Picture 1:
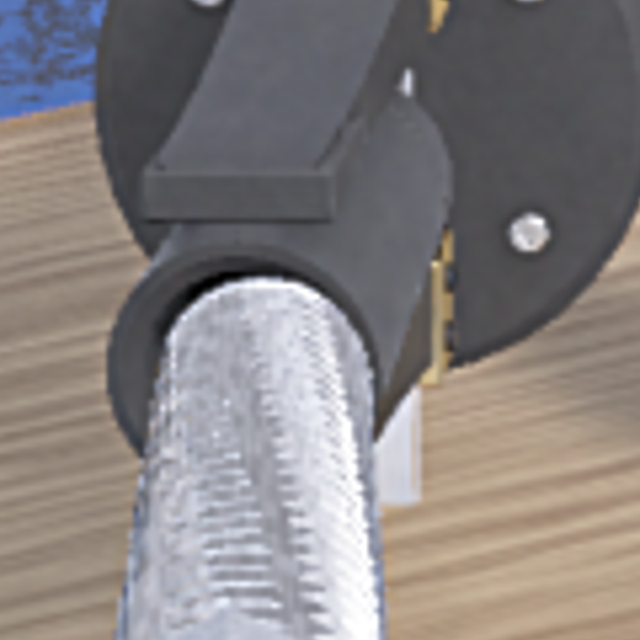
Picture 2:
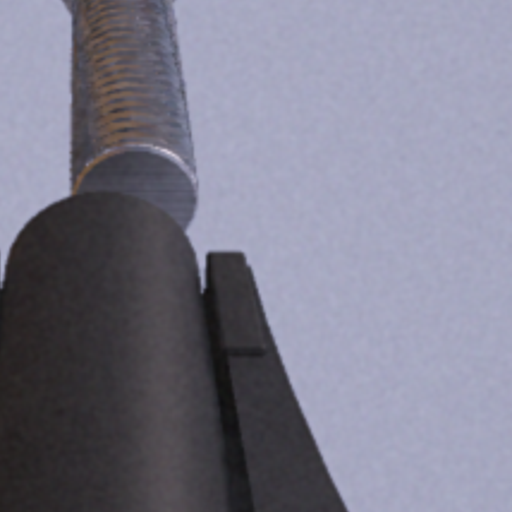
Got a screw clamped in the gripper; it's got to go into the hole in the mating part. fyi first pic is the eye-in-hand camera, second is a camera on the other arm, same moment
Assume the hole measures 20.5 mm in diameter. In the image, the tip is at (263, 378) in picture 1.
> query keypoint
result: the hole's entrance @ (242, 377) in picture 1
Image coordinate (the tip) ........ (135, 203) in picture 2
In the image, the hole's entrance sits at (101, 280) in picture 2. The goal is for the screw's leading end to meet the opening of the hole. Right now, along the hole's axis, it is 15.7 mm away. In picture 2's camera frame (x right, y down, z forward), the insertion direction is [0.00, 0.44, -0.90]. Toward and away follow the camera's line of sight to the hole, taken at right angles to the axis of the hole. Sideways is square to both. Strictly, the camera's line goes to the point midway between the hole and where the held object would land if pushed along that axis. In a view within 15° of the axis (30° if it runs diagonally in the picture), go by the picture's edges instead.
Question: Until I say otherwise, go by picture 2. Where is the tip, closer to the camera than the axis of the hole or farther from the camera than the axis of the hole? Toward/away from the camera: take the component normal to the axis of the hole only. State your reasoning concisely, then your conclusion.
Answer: Picture 2: tip at (135, 203), hole at (101, 280)
Picture 1: tip at (263, 378), hole at (242, 377)
Let g be the gap along the axis, d the offset away from picture 2's camera, and s the offset to the right in picture 2
s ≈ 5.2 mm
In picture 2 it looks 11.5 mm out along the axis: 0.48 g - 0.88 d + 0.03 s = 11.5
In picture 1 it looks -0.8 mm out along the axis: 0.34 g + 0.4 d - 0.85 s = -0.8
Solving: g = 15.7 mm, d = -4.3 mm
Final answer: Closer
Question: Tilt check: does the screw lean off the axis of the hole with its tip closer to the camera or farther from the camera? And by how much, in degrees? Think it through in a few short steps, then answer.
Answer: Tip at (135, 203)
50 mm back along its center line: (125, 54)
If it were straight, that would be at (128, 87)
The difference has a component of 34.8 px closer to the camera
At about 5.2 px/mm, that's 34.8 / 5.2 = 6.7 mm
Its tail end leans asin(6.7 / 50) = 8° that way, so its tip points farther from the camera
Final answer: Farther, 8°
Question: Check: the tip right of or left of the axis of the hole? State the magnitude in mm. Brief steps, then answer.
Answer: Tip at (135, 203), hole at (101, 280)
Gap along the axis ≈ 15.7 mm
Pushed straight in, it lands at (138, 251)
Its miss has a component of 37.1 px right
Scale that way ≈ 7.17 px/mm
Offset = 37.1 / 7.17 = 5.2 mm
Final answer: Right, 5.2 mm
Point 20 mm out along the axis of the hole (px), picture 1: (208, 444)
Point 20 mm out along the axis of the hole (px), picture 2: (101, 218)
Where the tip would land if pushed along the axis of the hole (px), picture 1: (286, 329)
